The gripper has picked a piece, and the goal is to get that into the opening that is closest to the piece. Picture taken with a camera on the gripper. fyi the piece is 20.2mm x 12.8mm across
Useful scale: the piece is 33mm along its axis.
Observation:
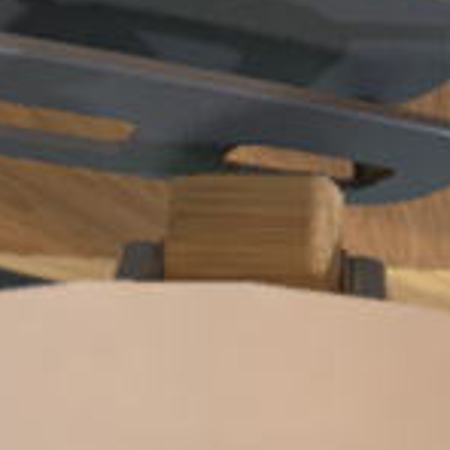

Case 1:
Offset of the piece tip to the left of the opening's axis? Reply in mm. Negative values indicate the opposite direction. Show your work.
Tip at (259, 183), opening at (305, 169)
Gap along the axis ≈ 2.8 mm
Pushed straight in, it lands at (260, 162)
Its miss has a component of 44.8 px left
Scale that way ≈ 7.79 px/mm
Offset = 44.8 / 7.79 = 5.8 mm
Final answer: 5.8
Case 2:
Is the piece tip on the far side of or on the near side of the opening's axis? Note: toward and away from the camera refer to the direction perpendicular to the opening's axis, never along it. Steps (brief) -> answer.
Tip at (259, 183), opening at (305, 169)
Gap along the axis ≈ 2.8 mm
Pushed straight in, it lands at (260, 162)
Its miss has a component of 4.8 px to the near side
Scale that way ≈ 2.09 px/mm
Offset = 4.8 / 2.09 = 2.3 mm
Final answer: near side
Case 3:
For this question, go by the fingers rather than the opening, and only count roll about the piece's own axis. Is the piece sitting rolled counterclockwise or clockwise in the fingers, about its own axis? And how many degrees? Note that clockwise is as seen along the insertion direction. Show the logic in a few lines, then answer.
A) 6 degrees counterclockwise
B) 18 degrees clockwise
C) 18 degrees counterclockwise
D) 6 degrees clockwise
Across its tip, its midline runs from (189, 184) to (332, 183)
Square in the fingers, that would run from (184, 178) to (333, 189)
So it's rolled about 18° counterclockwise
Final answer: C
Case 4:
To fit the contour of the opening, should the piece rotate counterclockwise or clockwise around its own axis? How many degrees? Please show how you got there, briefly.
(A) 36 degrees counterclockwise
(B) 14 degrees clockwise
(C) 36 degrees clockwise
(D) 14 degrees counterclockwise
Across its tip, its midline runs from (189, 184) to (332, 183)
Matched to the opening, that would run from (186, 172) to (327, 194)
So it's rolled about 36° counterclockwise
Final answer: C
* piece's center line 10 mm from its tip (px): (253, 262)
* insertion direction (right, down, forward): [0.07, -0.96, 0.25]
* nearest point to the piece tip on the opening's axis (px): (303, 191)
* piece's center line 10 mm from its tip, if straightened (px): (253, 262)
